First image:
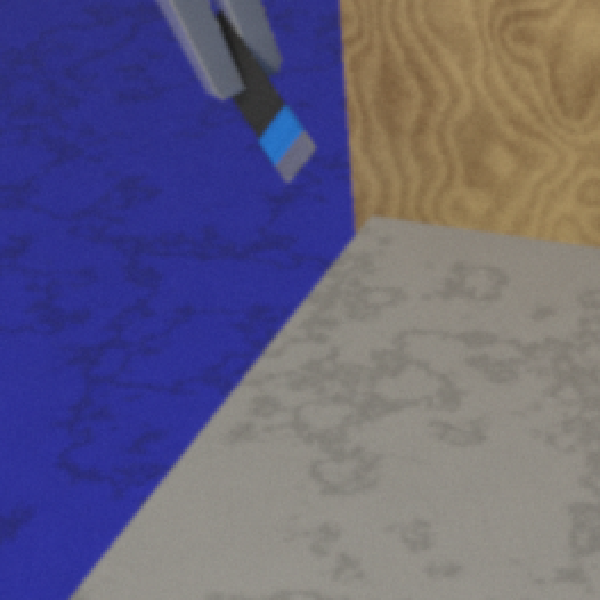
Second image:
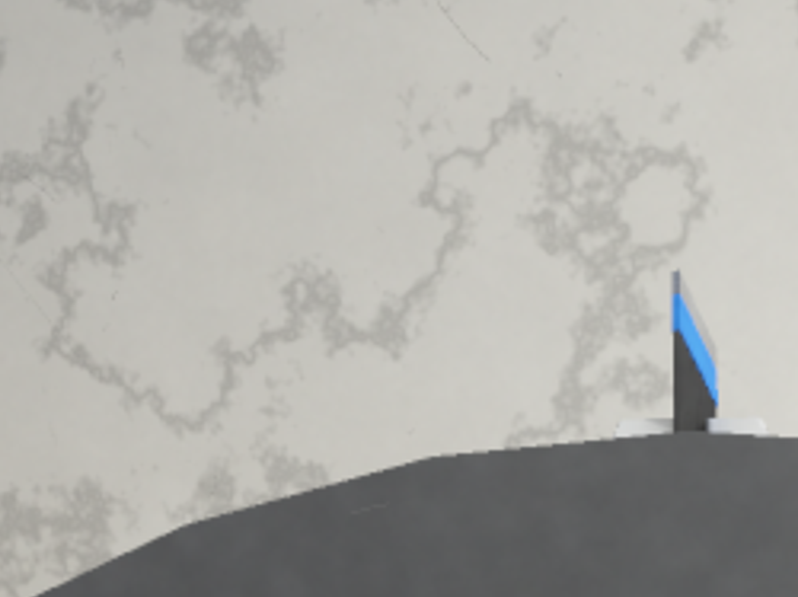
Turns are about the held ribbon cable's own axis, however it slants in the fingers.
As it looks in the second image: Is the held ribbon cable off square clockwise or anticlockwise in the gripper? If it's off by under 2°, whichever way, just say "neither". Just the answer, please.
anticlockwise
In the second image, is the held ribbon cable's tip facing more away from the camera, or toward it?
away
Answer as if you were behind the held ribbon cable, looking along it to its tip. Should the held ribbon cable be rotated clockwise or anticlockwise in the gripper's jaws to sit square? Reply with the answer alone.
clockwise
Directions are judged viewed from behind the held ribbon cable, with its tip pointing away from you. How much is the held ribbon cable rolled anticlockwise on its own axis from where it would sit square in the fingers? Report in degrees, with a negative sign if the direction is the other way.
19
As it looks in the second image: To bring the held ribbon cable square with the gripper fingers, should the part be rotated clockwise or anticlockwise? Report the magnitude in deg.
clockwise, 19°
